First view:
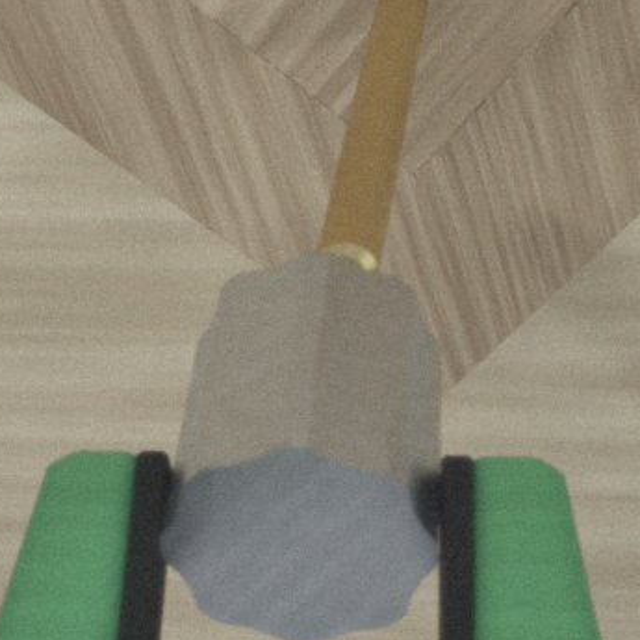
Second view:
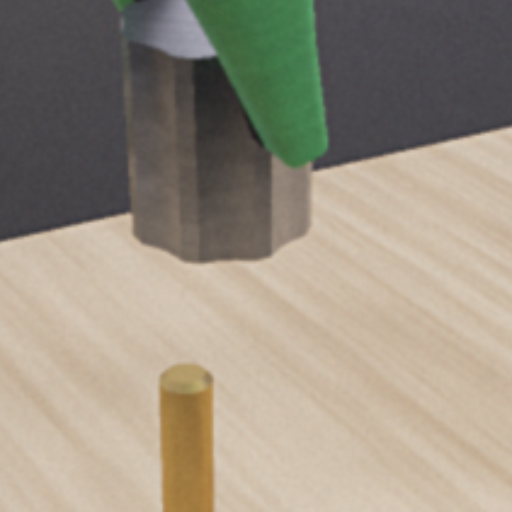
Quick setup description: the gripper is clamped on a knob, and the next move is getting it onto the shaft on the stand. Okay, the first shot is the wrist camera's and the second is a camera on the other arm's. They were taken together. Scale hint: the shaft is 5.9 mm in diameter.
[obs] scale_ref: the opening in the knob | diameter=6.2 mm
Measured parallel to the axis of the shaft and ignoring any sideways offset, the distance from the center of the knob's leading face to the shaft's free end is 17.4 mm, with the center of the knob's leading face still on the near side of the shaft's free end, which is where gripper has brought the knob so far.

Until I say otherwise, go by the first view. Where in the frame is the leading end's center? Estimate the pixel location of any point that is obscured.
(320, 350)
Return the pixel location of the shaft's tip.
(344, 277)
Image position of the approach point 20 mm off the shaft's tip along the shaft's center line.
(315, 414)
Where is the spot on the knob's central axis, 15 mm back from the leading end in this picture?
(306, 480)
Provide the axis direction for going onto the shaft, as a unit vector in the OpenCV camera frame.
[0.11, -0.65, 0.75]
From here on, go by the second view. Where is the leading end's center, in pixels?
(220, 220)
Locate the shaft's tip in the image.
(185, 372)
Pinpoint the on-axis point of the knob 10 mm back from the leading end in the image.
(218, 133)
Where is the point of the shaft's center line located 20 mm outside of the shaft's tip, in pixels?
(182, 204)
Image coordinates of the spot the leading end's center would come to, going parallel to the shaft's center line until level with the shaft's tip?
(221, 364)
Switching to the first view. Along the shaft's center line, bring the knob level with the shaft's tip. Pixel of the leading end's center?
(345, 235)
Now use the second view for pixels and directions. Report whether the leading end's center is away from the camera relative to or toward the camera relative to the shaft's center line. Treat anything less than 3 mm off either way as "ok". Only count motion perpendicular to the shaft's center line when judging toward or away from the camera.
ok
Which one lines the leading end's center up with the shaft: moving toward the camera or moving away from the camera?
toward
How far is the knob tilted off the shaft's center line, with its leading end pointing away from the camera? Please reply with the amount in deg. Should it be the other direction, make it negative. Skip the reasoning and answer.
+4.3
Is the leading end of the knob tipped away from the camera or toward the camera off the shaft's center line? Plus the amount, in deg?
4.3 degrees away
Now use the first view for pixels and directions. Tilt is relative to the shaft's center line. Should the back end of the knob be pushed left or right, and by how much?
Left, 3.9°
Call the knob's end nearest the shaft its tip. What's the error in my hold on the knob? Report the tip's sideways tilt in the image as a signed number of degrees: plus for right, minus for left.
-3.9°
